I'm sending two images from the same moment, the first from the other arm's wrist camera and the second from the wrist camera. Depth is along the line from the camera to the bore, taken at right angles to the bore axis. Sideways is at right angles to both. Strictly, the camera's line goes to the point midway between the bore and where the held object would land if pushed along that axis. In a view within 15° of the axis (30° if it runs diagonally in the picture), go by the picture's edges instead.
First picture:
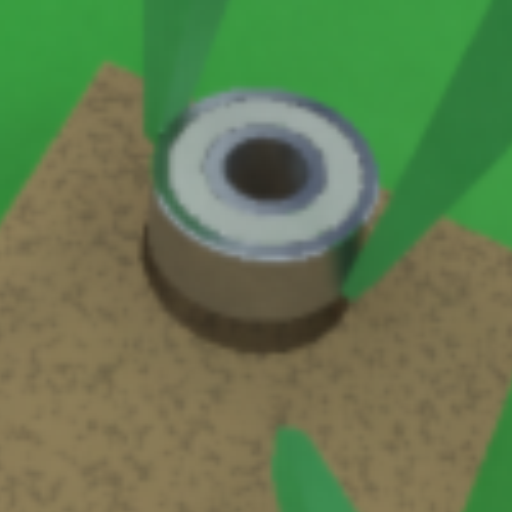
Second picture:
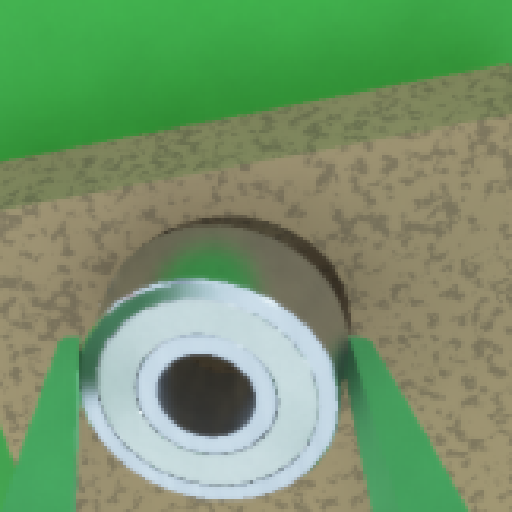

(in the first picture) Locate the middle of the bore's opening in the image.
(250,258)

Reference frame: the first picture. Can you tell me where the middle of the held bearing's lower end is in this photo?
(258,232)

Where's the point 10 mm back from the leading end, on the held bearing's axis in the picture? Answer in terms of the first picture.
(264,181)

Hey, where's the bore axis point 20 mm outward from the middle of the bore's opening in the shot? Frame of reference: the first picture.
(283,170)

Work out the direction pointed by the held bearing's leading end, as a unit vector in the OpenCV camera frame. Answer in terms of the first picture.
[0.08, 0.65, 0.75]

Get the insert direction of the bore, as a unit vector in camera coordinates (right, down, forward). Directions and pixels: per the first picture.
[-0.04, 0.57, 0.82]

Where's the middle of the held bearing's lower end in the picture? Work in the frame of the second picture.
(222,334)

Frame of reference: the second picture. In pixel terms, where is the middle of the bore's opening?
(227,323)

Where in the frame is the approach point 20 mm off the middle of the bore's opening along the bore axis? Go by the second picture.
(230,425)

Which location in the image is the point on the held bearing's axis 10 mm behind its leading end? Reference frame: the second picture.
(209,383)

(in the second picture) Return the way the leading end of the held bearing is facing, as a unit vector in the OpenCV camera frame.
[0.22, -0.43, 0.88]

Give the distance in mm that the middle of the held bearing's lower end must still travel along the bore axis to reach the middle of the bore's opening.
4 mm

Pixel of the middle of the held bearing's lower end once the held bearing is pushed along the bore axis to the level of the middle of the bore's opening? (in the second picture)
(222,314)

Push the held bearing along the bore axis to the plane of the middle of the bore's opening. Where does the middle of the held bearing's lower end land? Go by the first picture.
(251,249)

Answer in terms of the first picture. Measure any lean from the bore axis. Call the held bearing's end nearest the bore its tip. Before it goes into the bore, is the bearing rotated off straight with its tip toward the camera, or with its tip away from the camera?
It's rotated with its tip toward the camera.

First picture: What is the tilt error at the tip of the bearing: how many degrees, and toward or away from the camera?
3° toward the camera

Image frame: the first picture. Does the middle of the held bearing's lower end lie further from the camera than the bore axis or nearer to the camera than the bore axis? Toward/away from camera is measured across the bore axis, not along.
further

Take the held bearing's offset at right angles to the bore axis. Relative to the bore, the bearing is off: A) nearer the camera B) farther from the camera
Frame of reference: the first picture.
B

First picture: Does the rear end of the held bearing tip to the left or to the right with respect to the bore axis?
left

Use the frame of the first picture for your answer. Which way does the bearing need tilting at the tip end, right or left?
Left

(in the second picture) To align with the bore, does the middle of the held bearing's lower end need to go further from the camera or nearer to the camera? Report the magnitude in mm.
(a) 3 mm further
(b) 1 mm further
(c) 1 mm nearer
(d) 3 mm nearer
b

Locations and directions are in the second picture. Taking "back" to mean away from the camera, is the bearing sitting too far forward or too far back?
too far forward
